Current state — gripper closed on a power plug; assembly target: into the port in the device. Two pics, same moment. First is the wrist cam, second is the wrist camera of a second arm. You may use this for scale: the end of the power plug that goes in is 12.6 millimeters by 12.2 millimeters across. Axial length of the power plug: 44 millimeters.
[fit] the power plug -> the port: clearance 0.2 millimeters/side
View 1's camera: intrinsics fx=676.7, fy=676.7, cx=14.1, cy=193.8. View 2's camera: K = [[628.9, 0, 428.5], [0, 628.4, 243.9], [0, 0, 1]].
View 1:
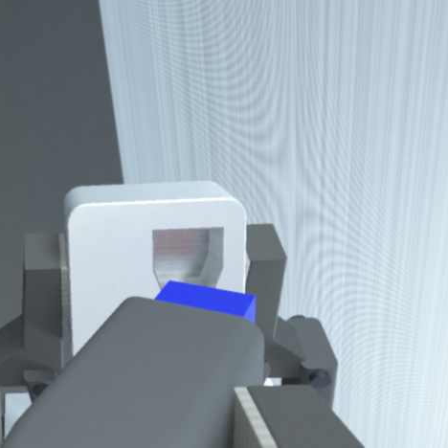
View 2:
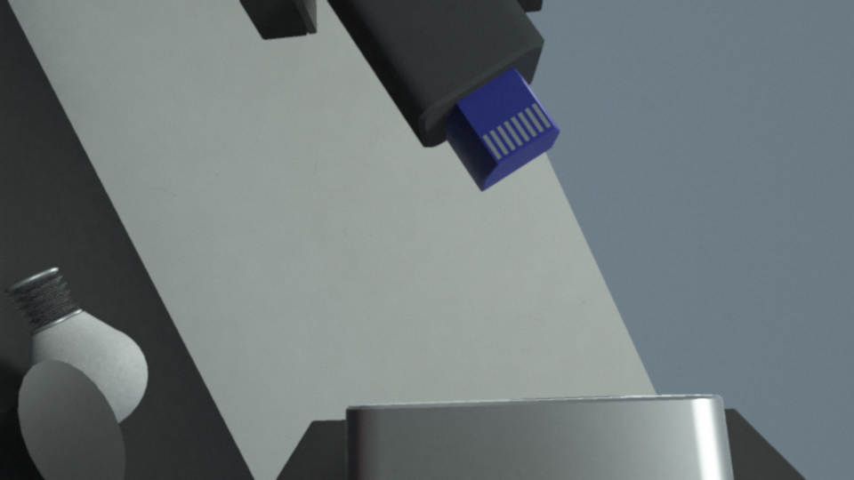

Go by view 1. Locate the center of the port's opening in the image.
(187, 262)

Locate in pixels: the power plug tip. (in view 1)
(211, 325)

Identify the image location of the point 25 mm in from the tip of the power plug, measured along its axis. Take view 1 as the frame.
(146, 429)

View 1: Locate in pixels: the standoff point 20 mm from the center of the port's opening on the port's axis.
(214, 302)

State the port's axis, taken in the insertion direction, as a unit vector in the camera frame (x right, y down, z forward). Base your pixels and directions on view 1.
[0.04, -0.22, 0.97]

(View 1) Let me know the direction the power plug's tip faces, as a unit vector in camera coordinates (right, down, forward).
[0.53, -0.33, 0.78]

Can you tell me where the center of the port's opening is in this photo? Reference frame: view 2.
(566, 398)

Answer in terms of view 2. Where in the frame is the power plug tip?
(521, 158)

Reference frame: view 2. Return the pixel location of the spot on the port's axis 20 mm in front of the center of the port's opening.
(553, 237)

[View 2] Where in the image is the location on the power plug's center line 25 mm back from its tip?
(421, 12)

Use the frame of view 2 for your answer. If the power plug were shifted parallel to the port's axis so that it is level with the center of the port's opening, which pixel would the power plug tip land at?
(538, 398)

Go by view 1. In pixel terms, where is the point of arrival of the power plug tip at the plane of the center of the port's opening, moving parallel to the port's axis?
(170, 257)

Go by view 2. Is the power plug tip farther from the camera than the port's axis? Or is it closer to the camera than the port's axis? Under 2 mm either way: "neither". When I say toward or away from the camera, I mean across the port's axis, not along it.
neither

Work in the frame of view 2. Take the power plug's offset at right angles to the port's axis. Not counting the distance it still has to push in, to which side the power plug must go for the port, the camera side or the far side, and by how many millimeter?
To the camera side, 1 mm.

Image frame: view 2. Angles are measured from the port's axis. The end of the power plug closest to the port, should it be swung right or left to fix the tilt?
It should be swung left.

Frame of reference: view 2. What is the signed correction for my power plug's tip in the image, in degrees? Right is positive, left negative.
-29°

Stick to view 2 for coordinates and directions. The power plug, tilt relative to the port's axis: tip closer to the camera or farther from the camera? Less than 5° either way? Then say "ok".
farther

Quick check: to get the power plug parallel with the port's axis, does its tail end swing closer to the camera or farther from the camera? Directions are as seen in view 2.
farther

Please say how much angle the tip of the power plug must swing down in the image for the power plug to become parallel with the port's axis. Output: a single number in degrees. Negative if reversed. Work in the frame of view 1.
8

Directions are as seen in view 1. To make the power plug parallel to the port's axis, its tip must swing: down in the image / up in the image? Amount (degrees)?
down, 8°
